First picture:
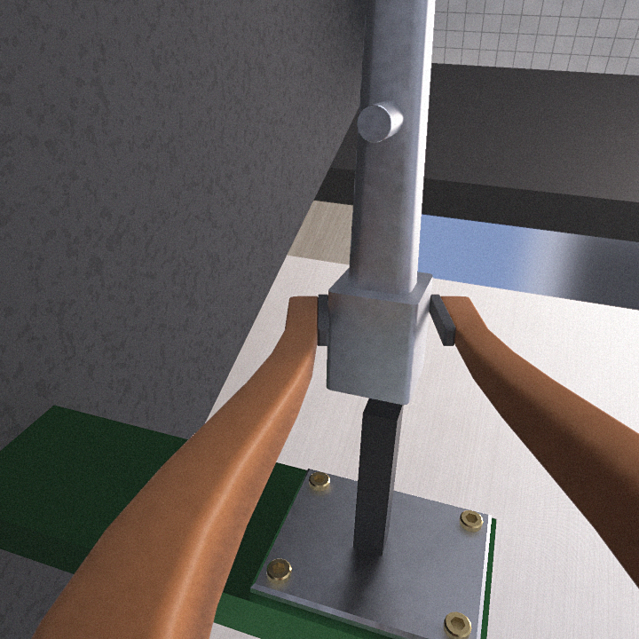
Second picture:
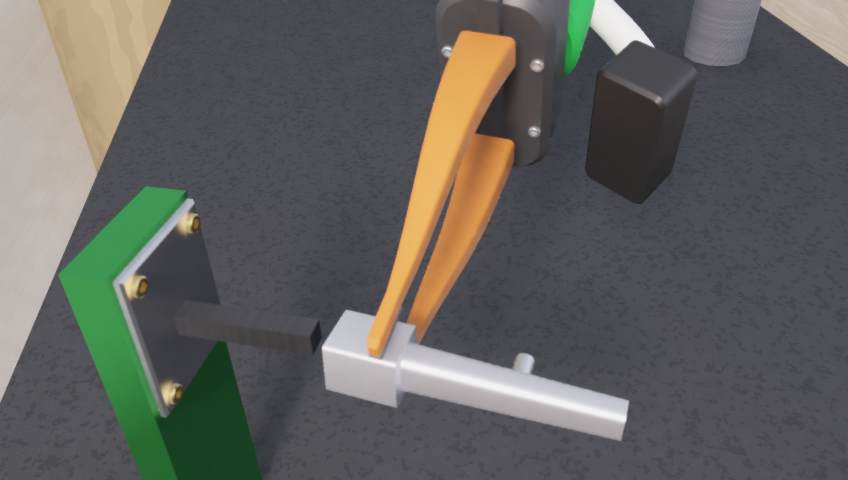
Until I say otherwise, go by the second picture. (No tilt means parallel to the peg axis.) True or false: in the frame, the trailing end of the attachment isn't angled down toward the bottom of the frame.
False
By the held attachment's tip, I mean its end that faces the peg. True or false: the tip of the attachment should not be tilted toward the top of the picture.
True
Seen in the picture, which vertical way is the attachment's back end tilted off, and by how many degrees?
Down, 5°
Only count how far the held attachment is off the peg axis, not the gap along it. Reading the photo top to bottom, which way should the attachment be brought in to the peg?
Toward the top
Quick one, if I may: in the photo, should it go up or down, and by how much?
Up, 3 mm
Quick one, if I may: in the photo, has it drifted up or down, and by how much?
Down, 3 mm
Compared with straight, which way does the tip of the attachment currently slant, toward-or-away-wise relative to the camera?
Away from the camera
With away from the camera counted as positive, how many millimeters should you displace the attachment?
-1 mm
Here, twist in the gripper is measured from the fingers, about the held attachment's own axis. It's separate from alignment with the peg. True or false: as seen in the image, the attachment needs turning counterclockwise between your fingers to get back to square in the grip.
True
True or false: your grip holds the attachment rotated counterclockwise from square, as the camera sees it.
False
